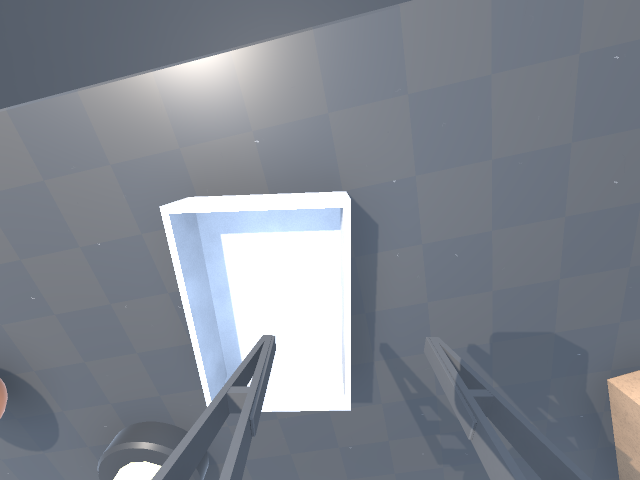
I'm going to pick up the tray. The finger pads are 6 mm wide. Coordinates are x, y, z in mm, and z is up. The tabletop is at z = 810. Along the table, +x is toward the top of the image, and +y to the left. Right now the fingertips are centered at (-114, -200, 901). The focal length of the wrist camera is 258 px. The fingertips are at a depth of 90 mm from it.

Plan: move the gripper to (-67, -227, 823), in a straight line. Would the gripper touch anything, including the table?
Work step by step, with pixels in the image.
Path of the gripper's tip: (350, 343) to (387, 183)
Height above the table: 91 mm to 13 mm
After 72 mm, a finger hits the tray at (330, 208).
Answer: Yes.

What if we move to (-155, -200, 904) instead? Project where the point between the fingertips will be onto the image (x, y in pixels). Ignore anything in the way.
(346, 435)
